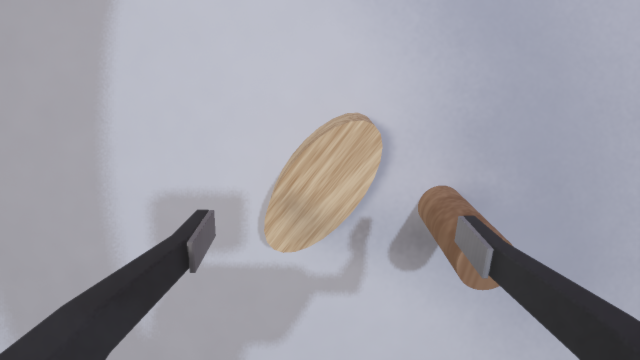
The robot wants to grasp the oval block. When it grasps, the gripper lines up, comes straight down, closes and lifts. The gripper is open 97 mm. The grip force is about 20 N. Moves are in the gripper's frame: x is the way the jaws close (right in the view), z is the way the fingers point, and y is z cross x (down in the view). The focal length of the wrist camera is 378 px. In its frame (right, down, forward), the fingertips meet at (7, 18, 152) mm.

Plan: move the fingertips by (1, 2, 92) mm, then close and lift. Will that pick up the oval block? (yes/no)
yes

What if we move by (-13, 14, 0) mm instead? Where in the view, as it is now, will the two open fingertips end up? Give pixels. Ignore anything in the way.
(185, 253) and (420, 258)

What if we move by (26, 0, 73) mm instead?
(291, 171) and (455, 175)

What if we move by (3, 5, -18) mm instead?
(212, 257) and (480, 262)

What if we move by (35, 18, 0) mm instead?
(301, 264) and (531, 268)
